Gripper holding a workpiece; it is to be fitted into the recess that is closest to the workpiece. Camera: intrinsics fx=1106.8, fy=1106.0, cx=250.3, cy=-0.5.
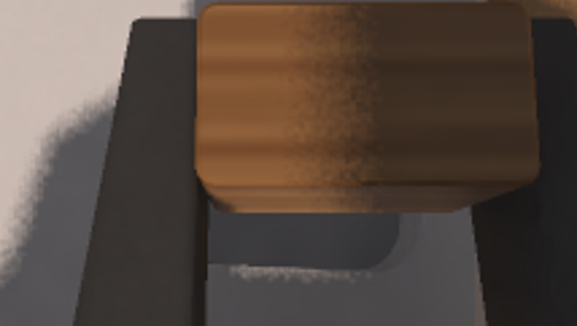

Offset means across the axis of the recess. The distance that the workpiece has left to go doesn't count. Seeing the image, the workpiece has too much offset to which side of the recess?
The right
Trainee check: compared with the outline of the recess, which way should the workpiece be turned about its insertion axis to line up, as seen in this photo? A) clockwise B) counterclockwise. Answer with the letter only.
A
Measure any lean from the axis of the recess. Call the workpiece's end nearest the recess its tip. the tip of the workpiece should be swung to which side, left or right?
left
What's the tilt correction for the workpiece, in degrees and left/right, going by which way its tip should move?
2° left
